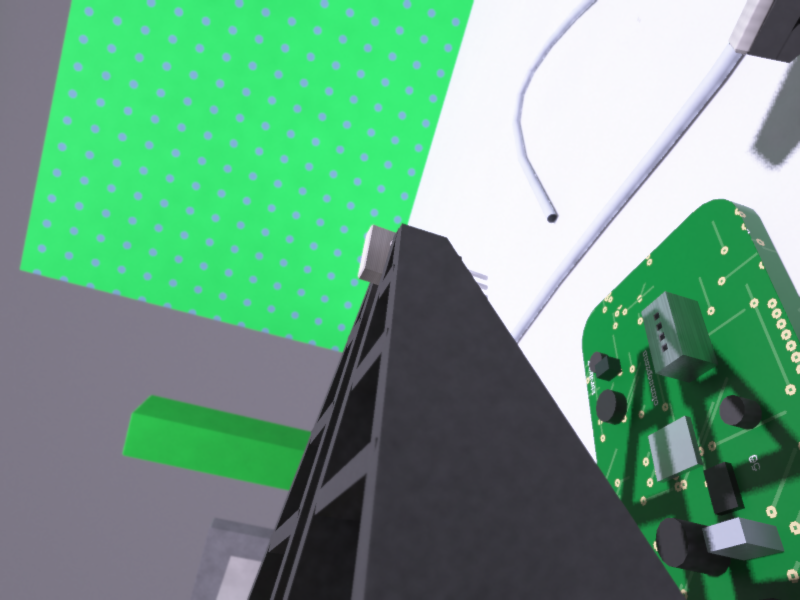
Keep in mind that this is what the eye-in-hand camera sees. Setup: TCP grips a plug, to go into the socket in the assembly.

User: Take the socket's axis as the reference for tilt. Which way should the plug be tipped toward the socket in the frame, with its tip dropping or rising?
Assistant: rising

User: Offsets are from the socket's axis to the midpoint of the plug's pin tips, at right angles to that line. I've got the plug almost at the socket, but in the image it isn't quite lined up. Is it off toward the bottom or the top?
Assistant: bottom

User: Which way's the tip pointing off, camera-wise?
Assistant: Away from the camera.

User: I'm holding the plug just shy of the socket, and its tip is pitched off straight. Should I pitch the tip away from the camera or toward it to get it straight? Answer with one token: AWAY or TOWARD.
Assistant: TOWARD

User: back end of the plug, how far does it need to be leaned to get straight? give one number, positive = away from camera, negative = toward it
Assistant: +5°

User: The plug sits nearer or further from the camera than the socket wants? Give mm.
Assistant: Further, 6.9 mm.

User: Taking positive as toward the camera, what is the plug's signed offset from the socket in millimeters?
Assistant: -6.9 mm
